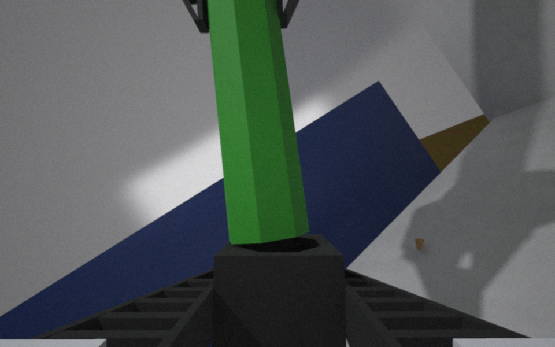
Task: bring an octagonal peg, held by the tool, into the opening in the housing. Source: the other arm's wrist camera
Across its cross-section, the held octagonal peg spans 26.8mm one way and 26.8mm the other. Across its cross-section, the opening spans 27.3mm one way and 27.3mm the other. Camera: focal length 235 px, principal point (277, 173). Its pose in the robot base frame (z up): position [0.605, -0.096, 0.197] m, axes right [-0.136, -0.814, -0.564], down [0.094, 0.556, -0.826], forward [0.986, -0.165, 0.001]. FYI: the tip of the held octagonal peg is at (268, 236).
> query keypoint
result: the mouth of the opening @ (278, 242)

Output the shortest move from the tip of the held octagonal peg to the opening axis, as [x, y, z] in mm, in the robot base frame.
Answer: [-2.5, -2.6, -1.8]

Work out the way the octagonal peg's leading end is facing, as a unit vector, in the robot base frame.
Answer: [-0.06, 0.47, -0.88]

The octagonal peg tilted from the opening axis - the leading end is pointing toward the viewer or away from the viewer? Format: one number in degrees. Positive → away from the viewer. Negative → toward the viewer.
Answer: -3

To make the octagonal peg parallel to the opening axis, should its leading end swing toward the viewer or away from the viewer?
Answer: Away

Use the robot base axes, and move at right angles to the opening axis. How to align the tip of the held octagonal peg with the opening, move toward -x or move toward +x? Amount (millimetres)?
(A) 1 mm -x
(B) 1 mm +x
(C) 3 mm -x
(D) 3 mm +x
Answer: C

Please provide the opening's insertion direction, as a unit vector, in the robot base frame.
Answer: [0.00, 0.57, -0.82]
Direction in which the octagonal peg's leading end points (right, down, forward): [0.12, 0.98, -0.14]
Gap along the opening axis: 2 mm
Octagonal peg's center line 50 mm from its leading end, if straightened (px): (268, 100)
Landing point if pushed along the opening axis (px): (268, 241)
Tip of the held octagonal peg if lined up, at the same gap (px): (278, 237)
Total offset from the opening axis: 4 mm
